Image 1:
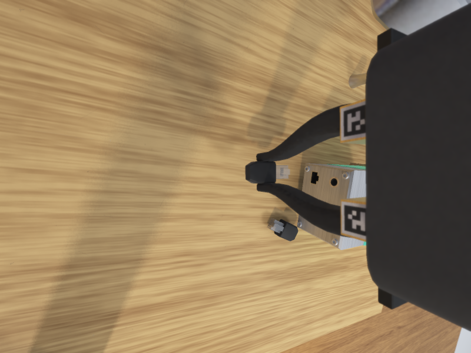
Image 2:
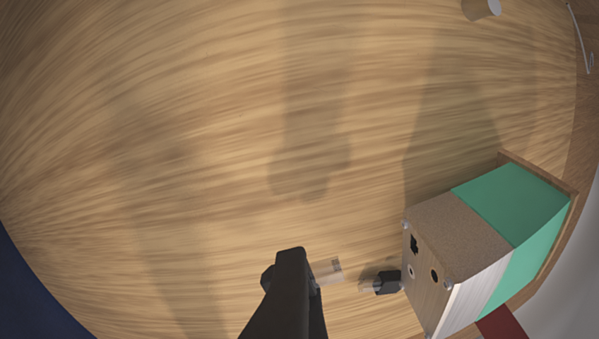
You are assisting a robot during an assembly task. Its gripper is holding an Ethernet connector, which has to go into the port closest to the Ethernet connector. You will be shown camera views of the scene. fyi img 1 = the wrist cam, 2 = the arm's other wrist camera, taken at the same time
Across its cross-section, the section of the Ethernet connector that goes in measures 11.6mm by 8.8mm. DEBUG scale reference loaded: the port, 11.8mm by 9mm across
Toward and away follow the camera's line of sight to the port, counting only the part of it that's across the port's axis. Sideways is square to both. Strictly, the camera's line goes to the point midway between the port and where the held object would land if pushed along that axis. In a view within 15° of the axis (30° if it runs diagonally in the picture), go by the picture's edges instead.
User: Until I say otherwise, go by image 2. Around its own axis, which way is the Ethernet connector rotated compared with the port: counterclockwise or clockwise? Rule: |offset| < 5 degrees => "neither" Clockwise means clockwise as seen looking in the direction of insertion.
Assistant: Counterclockwise
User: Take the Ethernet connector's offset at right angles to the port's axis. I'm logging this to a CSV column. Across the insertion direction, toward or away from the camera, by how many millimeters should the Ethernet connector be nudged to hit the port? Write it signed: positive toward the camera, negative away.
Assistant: -6
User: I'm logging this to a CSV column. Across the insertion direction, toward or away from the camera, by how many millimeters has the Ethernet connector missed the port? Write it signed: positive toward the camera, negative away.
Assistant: 6
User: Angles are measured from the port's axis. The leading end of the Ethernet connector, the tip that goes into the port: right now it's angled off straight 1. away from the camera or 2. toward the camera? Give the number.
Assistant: 2
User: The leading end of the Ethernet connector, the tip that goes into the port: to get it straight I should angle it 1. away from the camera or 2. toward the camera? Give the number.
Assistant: 1
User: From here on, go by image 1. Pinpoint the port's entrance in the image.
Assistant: (314, 177)
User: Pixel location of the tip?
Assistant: (286, 172)
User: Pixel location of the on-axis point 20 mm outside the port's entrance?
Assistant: (299, 177)
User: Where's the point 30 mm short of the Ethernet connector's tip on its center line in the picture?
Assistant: (257, 172)
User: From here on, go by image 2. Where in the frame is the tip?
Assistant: (341, 268)
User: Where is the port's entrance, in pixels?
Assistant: (413, 244)
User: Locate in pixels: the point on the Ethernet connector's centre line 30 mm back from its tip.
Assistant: (282, 282)
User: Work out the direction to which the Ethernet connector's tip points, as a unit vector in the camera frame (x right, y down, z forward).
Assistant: [0.95, -0.30, -0.08]
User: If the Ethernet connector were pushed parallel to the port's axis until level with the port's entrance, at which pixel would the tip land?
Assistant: (416, 241)
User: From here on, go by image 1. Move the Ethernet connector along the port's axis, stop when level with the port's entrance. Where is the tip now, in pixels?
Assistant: (317, 172)
